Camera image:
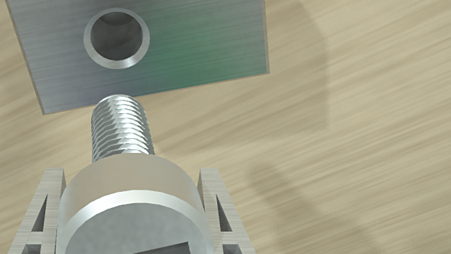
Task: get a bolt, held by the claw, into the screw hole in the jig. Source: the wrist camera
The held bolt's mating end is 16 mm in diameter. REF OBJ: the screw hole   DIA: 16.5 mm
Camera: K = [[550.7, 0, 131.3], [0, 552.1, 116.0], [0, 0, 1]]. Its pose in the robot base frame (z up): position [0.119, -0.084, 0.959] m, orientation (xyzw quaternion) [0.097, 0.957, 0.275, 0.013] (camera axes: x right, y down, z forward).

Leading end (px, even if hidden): (118, 118)
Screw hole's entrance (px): (116, 39)
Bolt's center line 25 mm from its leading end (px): (124, 166)
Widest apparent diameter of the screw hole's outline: 53 px
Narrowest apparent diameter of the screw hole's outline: 49 px
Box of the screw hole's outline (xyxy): [90, 14, 143, 63]
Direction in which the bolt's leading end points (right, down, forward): [-0.08, -0.46, 0.88]
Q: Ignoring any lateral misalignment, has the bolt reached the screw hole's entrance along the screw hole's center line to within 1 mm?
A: No
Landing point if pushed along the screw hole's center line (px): (117, 76)
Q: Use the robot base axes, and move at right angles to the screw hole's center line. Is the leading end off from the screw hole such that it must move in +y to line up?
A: No
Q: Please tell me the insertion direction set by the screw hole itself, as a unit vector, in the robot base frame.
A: [0.00, 0.00, -1.00]
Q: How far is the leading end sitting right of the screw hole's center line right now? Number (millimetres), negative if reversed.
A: +0.3
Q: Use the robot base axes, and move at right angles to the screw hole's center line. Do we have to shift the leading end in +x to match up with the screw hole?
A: No
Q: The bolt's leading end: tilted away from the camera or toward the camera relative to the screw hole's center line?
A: Away
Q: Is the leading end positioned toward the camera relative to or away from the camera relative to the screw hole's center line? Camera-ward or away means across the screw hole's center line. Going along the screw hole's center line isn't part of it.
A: Away
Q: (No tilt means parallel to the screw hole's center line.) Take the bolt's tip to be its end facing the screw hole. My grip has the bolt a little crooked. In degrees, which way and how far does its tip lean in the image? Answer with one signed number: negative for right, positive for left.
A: 3°
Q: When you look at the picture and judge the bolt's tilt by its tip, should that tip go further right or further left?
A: The tip should go further right.
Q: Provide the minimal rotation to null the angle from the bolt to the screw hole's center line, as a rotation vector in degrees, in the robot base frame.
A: [-4, 4, 0]
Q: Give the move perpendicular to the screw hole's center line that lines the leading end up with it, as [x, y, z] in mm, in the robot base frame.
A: [-2.3, -12.7, 0.0]
